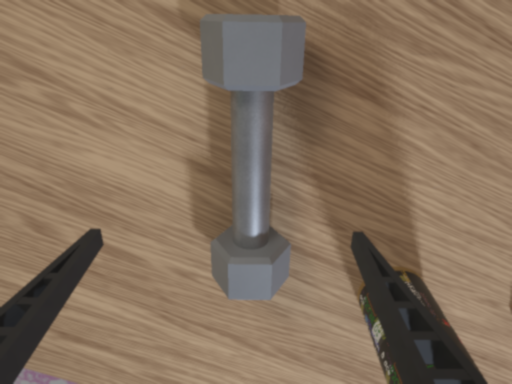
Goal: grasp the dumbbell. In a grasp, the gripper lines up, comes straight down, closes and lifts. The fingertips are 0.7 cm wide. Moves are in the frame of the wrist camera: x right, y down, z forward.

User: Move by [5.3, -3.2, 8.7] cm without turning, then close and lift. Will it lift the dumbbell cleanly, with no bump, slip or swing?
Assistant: No.
